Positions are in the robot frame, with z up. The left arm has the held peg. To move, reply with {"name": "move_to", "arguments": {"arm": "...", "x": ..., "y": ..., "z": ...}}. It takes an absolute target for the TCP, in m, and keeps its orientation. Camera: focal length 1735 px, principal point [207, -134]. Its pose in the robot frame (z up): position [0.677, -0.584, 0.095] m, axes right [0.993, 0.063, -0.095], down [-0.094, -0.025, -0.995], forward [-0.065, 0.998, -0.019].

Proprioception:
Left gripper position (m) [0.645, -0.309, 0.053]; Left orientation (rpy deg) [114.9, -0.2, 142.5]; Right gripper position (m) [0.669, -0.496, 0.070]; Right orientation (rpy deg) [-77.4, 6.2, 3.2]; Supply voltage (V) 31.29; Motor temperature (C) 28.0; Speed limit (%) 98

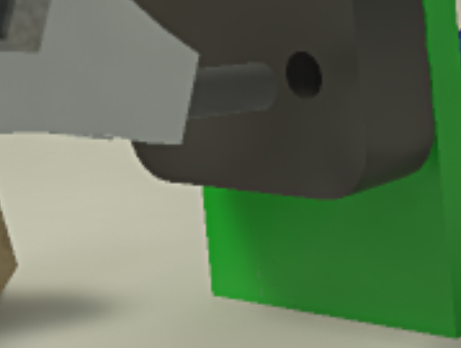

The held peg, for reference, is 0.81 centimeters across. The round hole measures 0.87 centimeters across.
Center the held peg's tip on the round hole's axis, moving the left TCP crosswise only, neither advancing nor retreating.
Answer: {"name": "move_to", "arguments": {"arm": "left", "x": 0.645, "y": -0.309, "z": 0.053}}
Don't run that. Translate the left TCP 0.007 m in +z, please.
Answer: {"name": "move_to", "arguments": {"arm": "left", "x": 0.645, "y": -0.309, "z": 0.060}}
